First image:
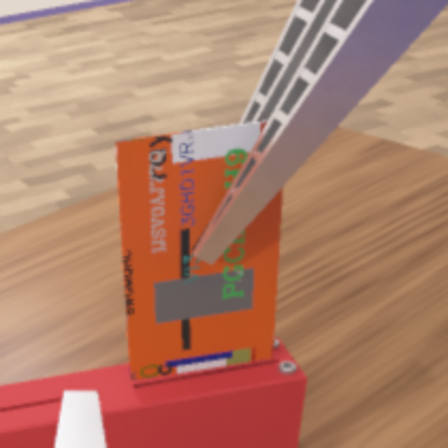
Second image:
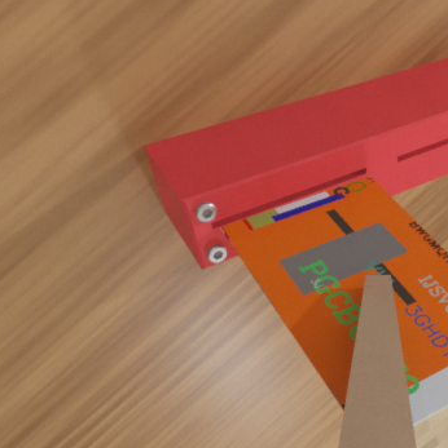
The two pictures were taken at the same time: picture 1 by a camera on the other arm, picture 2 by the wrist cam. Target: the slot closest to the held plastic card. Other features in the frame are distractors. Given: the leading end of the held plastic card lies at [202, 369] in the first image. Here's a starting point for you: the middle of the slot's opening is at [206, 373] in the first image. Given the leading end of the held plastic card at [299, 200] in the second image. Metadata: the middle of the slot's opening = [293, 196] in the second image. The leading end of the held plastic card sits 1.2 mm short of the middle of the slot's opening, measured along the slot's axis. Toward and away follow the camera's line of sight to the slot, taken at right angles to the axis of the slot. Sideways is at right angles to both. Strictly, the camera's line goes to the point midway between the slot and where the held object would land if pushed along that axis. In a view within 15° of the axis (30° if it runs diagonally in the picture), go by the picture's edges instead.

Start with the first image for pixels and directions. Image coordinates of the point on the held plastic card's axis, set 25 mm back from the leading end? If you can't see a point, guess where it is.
[201, 308]

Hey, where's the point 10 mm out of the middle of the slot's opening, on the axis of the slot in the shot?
[207, 351]

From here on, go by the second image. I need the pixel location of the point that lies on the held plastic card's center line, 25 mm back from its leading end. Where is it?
[338, 246]

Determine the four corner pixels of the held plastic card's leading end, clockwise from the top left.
[224, 225], [366, 177], [366, 179], [225, 227]

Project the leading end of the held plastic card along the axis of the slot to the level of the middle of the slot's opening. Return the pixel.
[298, 199]

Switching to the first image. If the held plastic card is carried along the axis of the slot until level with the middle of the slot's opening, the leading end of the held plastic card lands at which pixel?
[201, 371]

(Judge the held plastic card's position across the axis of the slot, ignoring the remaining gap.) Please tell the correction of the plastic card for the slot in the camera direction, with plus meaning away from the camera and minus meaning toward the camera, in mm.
-0.9 mm

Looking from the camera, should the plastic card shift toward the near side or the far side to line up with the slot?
Near side

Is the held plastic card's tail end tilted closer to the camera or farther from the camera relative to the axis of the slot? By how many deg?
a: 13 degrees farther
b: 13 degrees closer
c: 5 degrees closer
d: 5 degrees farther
d

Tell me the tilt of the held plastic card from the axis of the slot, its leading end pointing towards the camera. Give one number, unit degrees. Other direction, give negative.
5

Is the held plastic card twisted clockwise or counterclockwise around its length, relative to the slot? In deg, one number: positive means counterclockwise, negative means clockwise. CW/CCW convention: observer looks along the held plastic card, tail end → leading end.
-1

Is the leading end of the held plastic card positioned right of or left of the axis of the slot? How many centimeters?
0.18 cm left

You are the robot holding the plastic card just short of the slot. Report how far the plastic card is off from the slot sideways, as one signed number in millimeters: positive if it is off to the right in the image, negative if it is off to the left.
-1.8 mm

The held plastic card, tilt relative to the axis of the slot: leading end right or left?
right

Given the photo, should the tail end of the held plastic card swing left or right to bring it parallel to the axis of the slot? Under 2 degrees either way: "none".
none

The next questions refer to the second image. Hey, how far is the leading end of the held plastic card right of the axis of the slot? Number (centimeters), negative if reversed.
0.05

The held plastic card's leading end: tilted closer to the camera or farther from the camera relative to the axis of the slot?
closer

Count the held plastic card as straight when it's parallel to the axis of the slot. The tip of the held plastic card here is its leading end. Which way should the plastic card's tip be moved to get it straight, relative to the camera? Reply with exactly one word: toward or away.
away
